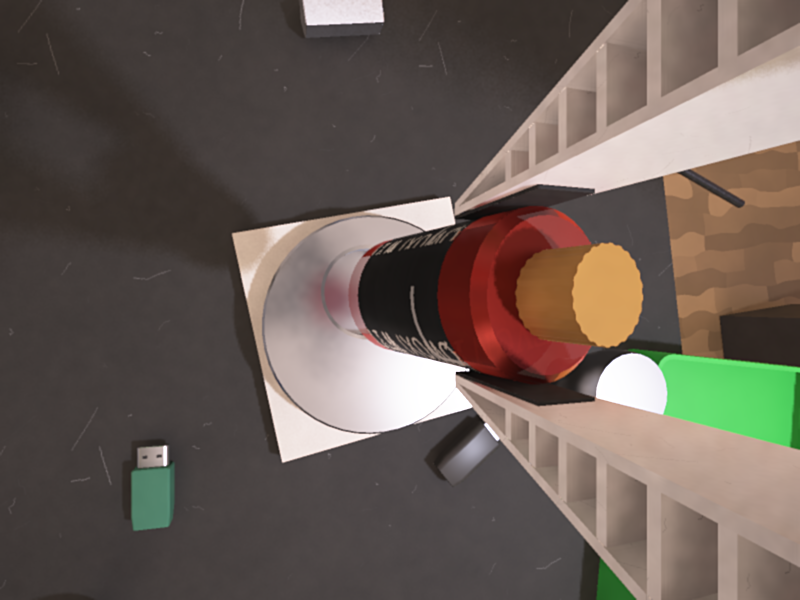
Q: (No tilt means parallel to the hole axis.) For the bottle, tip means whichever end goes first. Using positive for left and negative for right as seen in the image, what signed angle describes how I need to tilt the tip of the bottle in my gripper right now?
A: -13°
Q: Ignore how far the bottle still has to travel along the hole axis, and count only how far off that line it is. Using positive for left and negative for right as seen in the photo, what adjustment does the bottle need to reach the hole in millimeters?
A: -6.1 mm
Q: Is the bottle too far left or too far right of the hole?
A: left
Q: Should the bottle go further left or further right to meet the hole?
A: right
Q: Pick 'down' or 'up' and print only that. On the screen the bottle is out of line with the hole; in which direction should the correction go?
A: up
